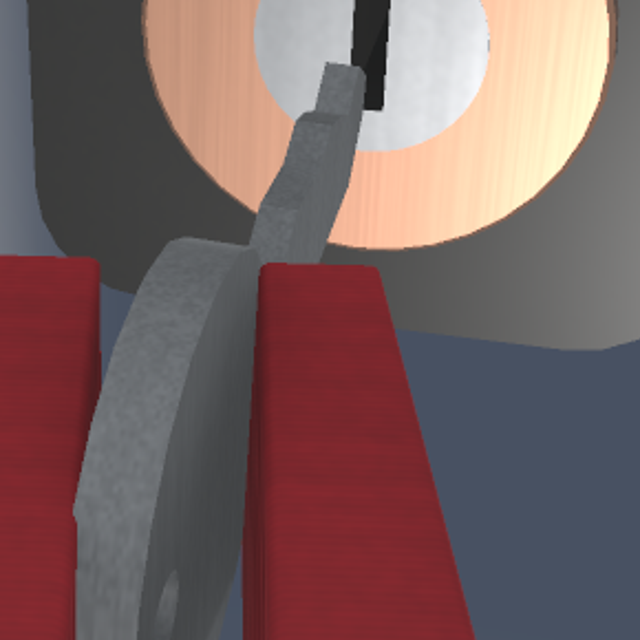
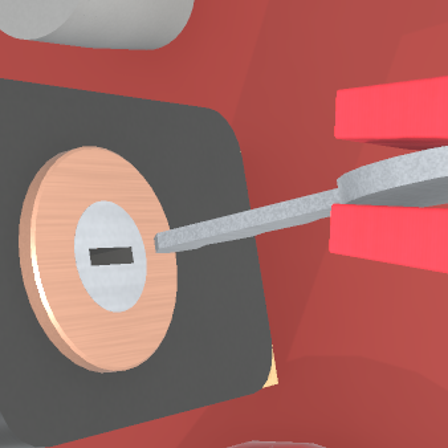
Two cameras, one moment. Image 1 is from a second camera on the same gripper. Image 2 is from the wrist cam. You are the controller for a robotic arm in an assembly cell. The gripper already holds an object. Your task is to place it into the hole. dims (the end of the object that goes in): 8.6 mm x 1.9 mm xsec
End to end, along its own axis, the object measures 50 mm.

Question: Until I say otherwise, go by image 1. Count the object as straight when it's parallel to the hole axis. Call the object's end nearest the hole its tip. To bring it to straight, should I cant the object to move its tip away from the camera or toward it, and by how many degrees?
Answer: Tip away from the camera, 3°
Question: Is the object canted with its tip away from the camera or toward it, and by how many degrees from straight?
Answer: Tip toward the camera, 3°
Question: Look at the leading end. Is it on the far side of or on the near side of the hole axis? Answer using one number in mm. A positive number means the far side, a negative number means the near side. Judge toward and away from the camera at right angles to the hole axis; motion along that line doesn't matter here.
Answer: -0.1
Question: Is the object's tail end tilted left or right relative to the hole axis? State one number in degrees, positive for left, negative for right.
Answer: 0
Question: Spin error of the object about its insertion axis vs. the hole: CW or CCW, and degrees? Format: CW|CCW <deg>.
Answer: CW 2
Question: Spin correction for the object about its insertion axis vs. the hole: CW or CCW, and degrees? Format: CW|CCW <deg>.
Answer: CCW 2
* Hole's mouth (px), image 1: [369, 43]
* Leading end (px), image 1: [348, 93]
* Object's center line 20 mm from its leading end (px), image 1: [273, 271]
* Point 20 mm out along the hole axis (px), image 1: [310, 185]
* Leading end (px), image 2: [161, 245]
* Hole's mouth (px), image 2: [111, 256]
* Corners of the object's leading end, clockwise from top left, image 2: [153, 238], [166, 238], [168, 253], [155, 253]
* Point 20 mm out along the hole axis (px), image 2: [240, 228]
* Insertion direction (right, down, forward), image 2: [-0.82, 0.20, 0.53]
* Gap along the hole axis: 8.0 mm
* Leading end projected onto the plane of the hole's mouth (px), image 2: [112, 256]
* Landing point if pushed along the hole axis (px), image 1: [369, 42]
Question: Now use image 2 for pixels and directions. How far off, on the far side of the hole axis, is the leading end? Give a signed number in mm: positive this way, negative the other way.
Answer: 0.1
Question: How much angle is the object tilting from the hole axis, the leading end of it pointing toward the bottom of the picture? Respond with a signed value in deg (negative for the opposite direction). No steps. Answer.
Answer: 1
